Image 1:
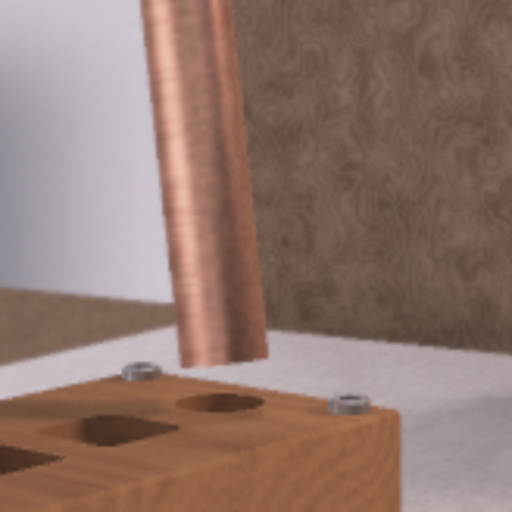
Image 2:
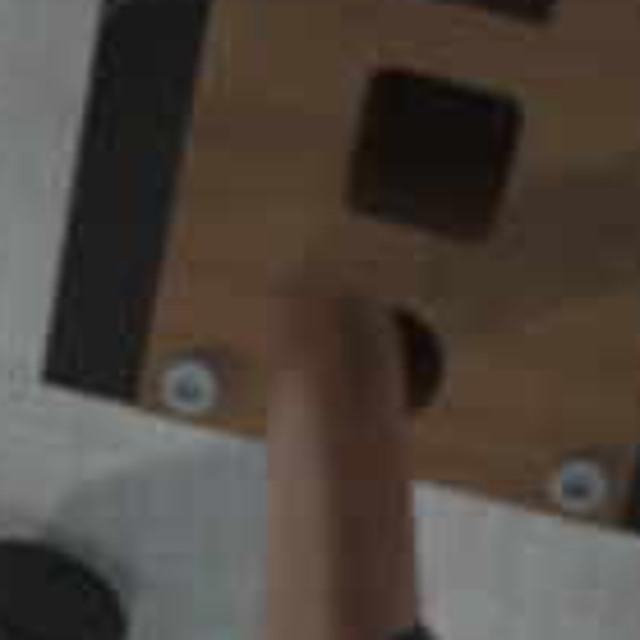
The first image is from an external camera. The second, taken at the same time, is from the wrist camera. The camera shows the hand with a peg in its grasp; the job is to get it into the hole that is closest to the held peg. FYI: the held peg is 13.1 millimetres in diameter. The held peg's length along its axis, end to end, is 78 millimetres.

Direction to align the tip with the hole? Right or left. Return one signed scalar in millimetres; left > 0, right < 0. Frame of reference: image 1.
1
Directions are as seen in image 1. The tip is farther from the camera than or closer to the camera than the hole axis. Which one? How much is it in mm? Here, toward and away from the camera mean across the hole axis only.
Closer, 6 mm
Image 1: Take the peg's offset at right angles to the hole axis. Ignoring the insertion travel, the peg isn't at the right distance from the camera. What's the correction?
Move it farther from the camera.
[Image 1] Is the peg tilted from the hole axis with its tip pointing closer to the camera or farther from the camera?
Closer
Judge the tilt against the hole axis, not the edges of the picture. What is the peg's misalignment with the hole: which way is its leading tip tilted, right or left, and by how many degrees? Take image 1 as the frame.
Right, 5 degrees
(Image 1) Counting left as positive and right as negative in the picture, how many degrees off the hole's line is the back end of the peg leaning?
5°
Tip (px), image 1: (224, 362)
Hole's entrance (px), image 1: (219, 402)
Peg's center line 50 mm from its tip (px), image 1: (186, 17)
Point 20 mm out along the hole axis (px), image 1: (217, 270)
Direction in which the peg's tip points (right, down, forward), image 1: [0.10, 0.99, 0.09]
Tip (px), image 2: (336, 346)
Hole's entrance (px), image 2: (380, 364)
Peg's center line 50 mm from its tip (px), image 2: (339, 617)
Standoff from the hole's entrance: 7 mm
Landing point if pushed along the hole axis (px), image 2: (346, 320)
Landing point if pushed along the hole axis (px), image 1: (225, 410)
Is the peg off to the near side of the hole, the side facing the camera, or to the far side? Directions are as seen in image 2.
near
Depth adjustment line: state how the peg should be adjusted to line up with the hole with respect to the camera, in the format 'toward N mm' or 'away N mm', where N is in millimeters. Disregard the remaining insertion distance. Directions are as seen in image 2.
away 3 mm
